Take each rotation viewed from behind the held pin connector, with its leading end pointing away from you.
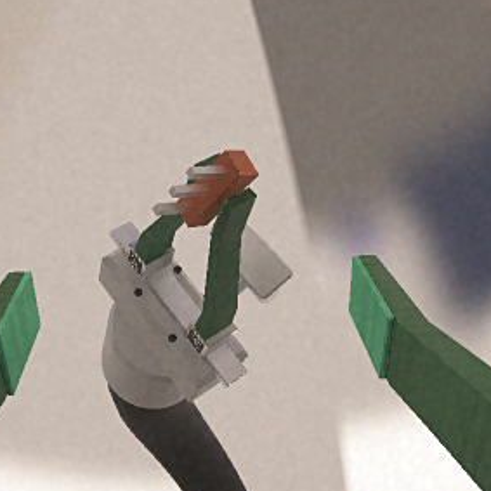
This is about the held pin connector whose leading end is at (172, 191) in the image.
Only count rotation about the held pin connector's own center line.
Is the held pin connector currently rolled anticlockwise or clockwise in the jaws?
anticlockwise
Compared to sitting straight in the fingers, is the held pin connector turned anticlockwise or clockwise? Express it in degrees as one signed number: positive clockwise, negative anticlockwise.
-7
